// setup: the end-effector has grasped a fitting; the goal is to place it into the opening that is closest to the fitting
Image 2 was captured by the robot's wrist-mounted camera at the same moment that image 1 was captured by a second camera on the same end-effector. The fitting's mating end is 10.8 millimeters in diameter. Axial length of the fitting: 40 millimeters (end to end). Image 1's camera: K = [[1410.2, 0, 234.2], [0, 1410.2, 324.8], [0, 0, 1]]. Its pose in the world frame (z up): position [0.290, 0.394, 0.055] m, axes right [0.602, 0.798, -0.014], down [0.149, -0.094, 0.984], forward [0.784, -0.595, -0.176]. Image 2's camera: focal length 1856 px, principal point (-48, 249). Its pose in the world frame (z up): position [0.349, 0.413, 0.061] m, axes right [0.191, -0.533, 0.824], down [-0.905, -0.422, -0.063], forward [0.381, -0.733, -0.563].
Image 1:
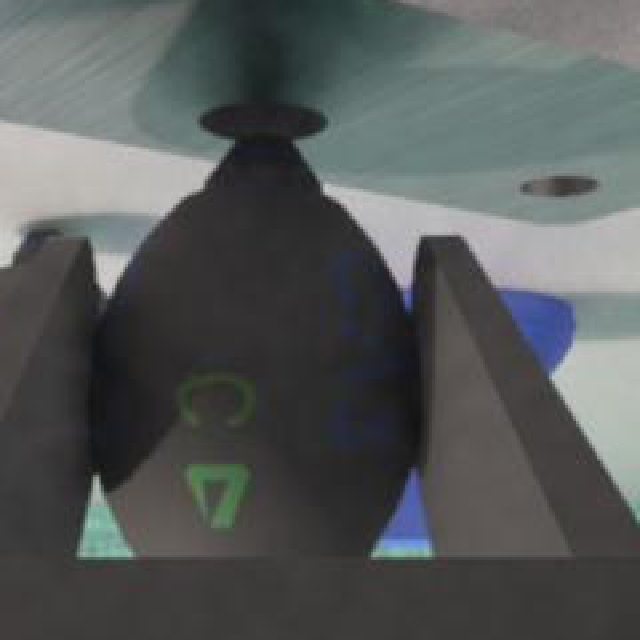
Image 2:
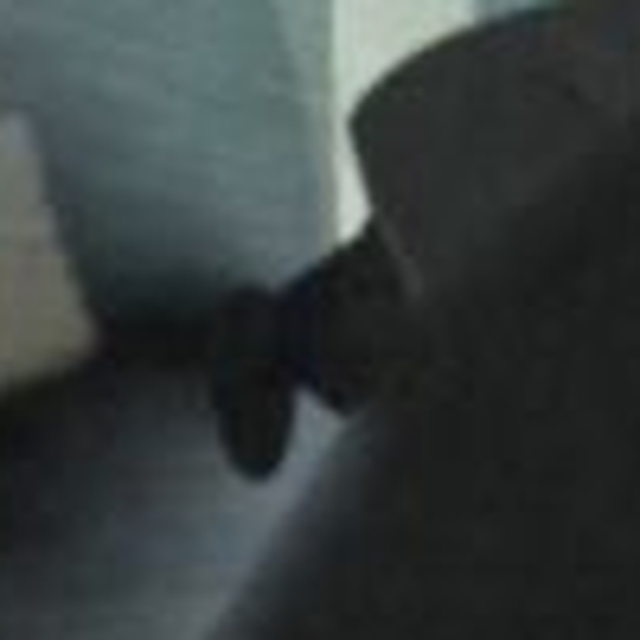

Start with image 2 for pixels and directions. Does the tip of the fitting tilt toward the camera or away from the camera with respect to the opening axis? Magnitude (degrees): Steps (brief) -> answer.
Tip at (295, 327)
10 mm back along its center line: (459, 335)
If it were straight, that would be at (464, 320)
The difference has a component of 4.8 px toward the camera
At about 6.21 px/mm, that's 4.8 / 6.21 = 0.8 mm
Its rear end leans asin(0.8 / 10) = 5° that way, so its tip points away from the camera
=> away, 5°

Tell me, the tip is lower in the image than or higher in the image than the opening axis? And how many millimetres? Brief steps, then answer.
Tip at (295, 327), opening at (256, 381)
Gap along the axis ≈ 0.5 mm
Pushed straight in, it lands at (288, 328)
Its miss has a component of 52.1 px up in the image
Scale that way ≈ 17.59 px/mm
Offset = 52.1 / 17.59 = 3.0 mm
=> higher, 3.0 mm

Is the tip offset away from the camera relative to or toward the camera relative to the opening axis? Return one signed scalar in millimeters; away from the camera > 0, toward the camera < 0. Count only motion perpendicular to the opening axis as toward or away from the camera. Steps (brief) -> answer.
Image 2: tip at (295, 327), opening at (256, 381)
Image 1: tip at (264, 147), opening at (263, 123)
Let g be the gap along the axis, d the offset away from image 2's camera, and s the offset downward in image 2
s ≈ -3.0 mm
In image 2 it looks 2.4 mm out along the axis: 0.9 g + 0.43 d + 0.01 s = 2.4
In image 1 it looks 0.2 mm across the axis (right is positive): -0.51 d - 0.86 s = 0.2
Solving: g = 0.5 mm, d = 4.7 mm
=> +4.7
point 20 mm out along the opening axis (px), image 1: (260, 350)
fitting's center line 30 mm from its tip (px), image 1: (251, 474)
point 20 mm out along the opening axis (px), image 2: (623, 372)
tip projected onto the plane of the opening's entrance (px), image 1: (264, 142)

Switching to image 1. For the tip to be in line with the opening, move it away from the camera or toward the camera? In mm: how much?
toward, 5.5 mm

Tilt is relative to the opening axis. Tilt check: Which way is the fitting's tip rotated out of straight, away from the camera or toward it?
The tip is rotated 6° away from the camera.

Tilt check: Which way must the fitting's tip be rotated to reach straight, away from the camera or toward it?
The tip must be rotated 6° toward the camera.
